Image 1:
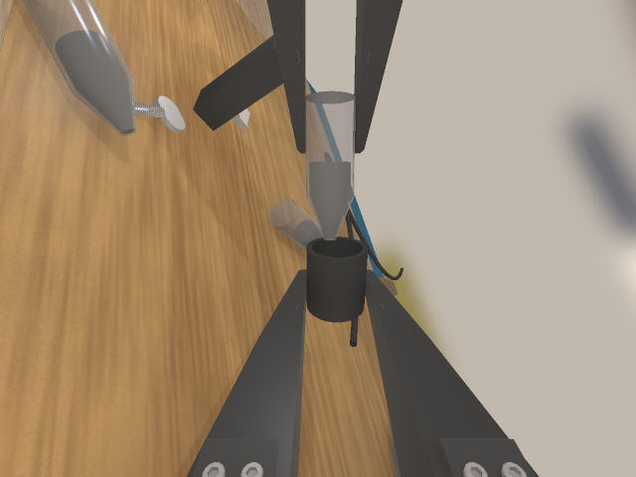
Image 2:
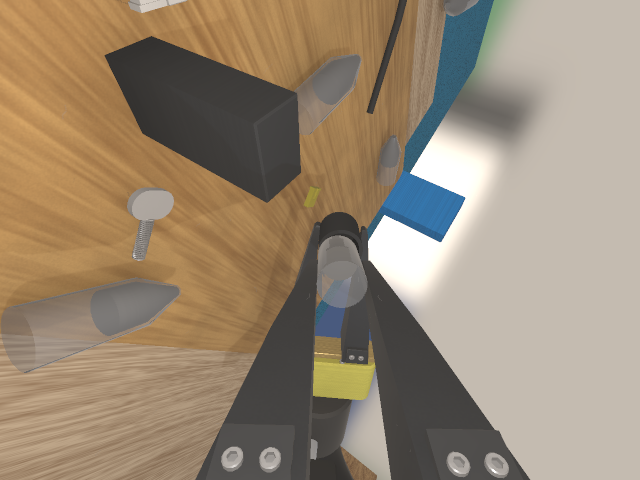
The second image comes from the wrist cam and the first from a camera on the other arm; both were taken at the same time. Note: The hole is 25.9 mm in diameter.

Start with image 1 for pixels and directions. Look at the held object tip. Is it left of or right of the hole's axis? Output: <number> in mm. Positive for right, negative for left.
-4

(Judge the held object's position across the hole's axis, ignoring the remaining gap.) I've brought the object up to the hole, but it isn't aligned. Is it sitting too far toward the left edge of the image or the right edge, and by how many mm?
The left edge, 4 mm

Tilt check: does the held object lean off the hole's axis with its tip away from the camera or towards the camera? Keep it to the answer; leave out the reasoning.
Towards

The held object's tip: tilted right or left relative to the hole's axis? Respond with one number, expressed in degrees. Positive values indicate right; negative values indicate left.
+1

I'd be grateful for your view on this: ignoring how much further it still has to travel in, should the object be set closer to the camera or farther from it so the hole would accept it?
closer

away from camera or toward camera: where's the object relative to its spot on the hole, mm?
away from camera, 5 mm

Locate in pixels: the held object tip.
[329, 239]

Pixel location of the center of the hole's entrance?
[337, 247]

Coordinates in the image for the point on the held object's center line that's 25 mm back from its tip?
[329, 190]

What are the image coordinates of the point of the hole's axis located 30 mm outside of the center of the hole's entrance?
[338, 188]

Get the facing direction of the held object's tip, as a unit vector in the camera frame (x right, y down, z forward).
[0.01, 0.98, 0.17]

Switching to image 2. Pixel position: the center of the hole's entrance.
[340, 250]

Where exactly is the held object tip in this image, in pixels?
[336, 244]

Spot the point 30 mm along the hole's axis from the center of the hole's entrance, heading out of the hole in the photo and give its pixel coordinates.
[342, 272]

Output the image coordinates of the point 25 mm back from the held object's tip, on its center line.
[338, 256]

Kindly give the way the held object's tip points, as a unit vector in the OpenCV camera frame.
[0.01, -0.26, 0.96]

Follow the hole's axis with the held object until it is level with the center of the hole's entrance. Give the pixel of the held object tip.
[336, 243]

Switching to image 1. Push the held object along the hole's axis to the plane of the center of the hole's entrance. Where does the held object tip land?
[329, 243]
